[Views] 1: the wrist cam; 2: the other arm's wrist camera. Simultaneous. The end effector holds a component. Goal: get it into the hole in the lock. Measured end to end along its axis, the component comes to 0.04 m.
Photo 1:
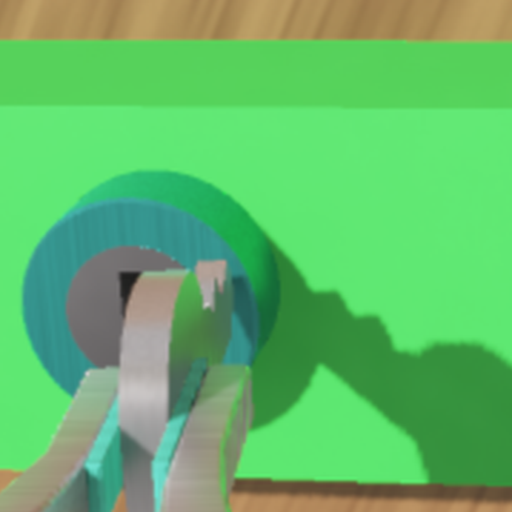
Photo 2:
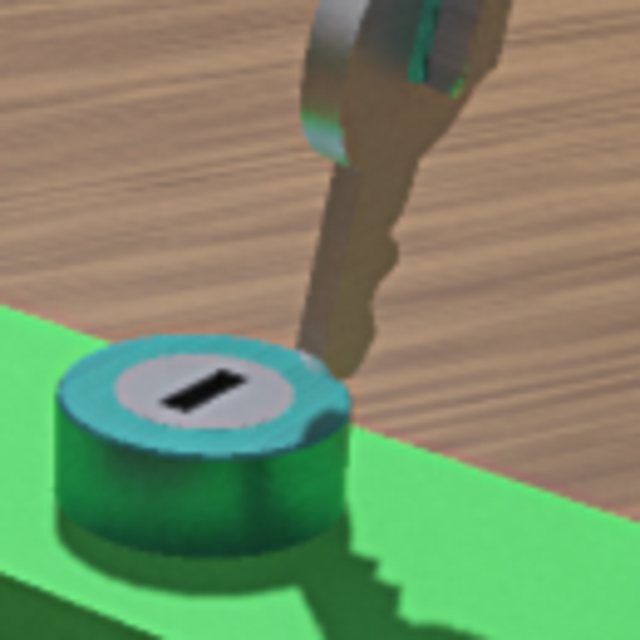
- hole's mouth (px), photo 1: [137, 315]
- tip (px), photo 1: [218, 284]
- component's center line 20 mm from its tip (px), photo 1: [186, 362]
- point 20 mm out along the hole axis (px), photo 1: [69, 399]
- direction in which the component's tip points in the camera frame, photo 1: [0.00, -0.25, 0.97]
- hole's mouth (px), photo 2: [204, 391]
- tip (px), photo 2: [332, 372]
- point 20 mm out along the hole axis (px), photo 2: [215, 160]
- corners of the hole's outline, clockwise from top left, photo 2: [155, 403], [221, 368], [252, 379], [186, 414]
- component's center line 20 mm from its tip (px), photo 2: [381, 146]
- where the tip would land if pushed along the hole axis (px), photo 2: [330, 405]
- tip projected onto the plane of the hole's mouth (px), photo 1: [226, 273]
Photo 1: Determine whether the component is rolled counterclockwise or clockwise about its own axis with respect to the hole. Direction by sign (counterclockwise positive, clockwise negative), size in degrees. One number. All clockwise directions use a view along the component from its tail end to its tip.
0.0
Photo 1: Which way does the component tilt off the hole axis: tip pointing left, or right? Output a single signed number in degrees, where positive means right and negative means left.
-7.6
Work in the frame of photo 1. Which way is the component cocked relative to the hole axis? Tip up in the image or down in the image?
down
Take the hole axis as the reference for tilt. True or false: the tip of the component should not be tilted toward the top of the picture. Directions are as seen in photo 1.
False
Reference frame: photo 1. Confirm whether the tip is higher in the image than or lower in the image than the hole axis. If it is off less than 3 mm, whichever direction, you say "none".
higher
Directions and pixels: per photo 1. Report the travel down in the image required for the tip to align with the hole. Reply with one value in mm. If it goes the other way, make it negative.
4.9
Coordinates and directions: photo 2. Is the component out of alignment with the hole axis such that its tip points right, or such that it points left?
left
